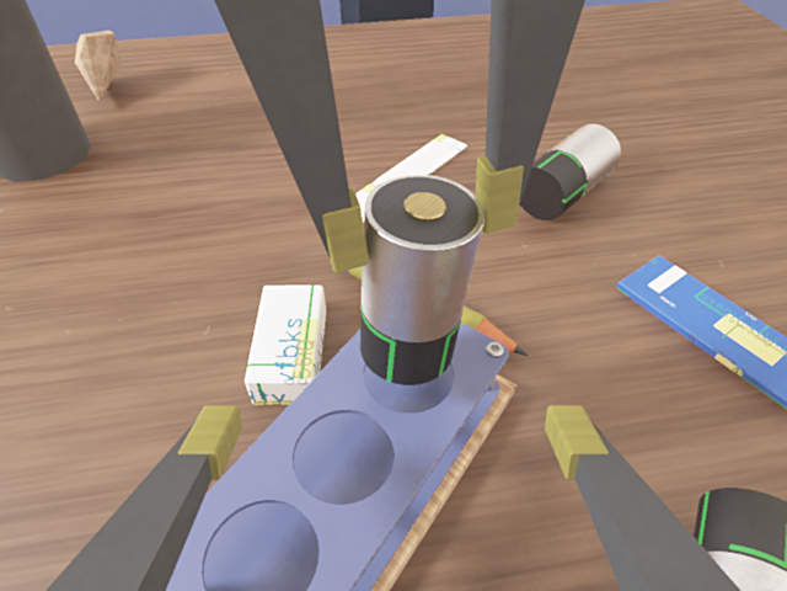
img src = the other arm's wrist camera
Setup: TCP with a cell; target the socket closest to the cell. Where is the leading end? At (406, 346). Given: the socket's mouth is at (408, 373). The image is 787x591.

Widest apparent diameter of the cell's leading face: 93 px
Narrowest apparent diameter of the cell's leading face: 73 px
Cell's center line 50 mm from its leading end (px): (420, 239)
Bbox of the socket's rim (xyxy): [363, 337, 453, 413]
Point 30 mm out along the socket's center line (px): (410, 321)
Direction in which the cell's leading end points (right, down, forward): [-0.06, 0.69, 0.72]
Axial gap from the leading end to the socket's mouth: 0.0162 m
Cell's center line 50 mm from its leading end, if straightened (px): (408, 240)
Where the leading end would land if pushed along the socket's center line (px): (405, 373)

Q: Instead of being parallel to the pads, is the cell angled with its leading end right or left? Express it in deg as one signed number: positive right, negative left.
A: -8

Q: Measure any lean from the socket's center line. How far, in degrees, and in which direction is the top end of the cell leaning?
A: 4° to the right

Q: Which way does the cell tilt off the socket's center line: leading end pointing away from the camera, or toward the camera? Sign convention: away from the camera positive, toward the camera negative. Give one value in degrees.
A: -1
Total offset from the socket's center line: 0.0010 m
